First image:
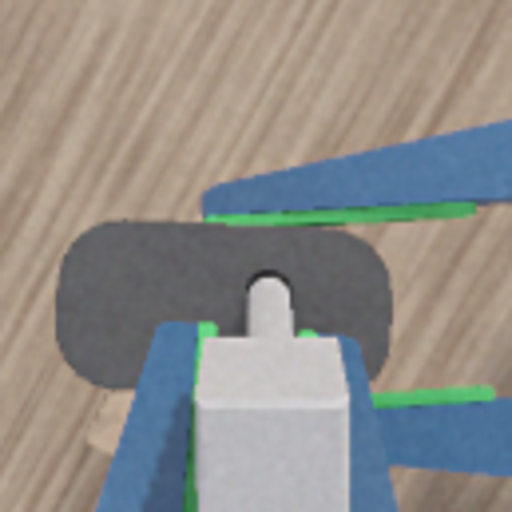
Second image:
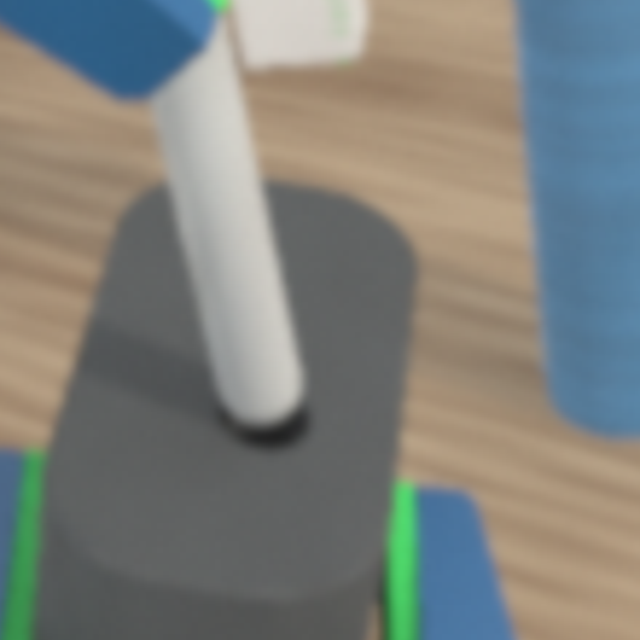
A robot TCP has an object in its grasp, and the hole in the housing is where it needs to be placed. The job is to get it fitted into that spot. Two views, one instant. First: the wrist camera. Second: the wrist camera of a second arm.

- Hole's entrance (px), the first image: (268, 294)
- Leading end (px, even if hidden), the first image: (268, 293)
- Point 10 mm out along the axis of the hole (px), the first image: (270, 289)
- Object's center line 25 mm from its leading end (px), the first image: (270, 360)
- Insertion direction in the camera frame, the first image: [0.07, 0.13, 0.99]
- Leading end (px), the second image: (266, 413)
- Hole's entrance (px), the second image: (264, 416)
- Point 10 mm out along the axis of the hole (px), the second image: (285, 268)
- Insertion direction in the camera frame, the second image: [-0.05, 0.80, 0.60]
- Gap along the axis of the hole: 0.2 mm
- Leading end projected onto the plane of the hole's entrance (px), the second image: (266, 416)
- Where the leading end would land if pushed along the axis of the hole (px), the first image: (268, 293)
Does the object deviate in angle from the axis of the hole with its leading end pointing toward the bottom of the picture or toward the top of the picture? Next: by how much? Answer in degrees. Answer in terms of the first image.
16° up
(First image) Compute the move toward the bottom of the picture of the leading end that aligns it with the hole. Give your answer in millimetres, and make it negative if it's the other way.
+0.1
